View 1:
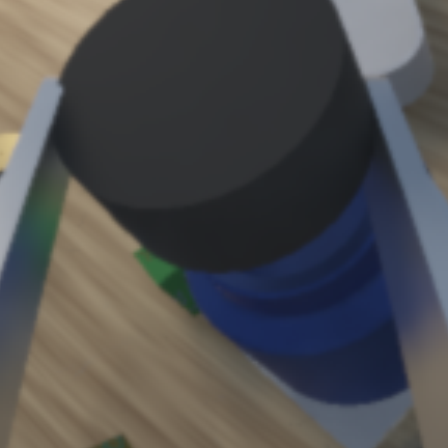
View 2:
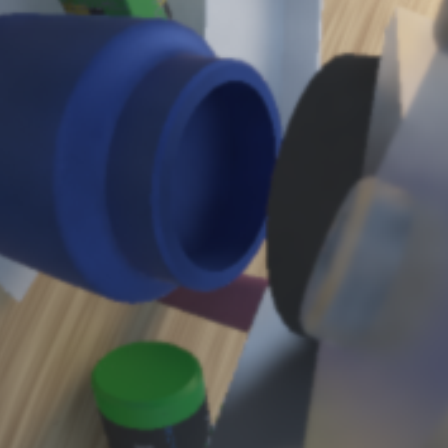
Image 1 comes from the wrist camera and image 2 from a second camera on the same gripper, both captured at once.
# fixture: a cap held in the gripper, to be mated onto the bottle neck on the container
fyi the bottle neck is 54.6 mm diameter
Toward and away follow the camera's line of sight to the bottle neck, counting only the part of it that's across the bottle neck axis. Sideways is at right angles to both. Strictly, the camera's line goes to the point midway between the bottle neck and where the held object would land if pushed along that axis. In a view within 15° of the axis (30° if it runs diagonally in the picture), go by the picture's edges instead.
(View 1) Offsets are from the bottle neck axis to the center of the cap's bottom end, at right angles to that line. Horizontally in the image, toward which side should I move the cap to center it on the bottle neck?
The right.
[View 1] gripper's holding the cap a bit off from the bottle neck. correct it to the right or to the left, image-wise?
to the right
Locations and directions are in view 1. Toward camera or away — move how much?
2.6 mm away from the camera.
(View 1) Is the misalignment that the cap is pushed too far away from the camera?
No
